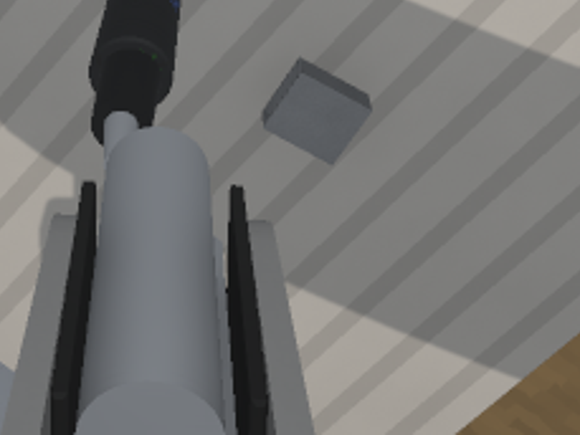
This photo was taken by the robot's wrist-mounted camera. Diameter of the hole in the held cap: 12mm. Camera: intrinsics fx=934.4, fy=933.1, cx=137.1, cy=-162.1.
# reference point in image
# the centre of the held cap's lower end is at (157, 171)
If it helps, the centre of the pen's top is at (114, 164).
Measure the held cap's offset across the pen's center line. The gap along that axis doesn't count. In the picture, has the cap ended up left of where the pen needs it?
No

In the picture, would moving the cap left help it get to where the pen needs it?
Yes

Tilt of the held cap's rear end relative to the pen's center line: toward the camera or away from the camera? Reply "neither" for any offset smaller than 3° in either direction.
neither

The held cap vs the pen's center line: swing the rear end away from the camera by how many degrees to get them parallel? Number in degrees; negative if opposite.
1

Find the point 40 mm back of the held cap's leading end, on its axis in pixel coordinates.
(151, 394)

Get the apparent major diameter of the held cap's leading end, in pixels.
103 px

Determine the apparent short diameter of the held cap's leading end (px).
89 px

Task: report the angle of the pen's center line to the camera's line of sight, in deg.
36°

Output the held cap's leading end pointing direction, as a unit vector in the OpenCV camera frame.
[0.04, -0.26, 0.97]

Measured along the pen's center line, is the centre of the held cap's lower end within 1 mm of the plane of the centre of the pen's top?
Yes

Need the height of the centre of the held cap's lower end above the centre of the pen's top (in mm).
0.6 mm

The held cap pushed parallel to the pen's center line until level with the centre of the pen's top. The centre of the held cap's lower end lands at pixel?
(157, 168)

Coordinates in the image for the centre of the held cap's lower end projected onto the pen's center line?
(113, 167)

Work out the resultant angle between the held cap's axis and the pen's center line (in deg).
3°
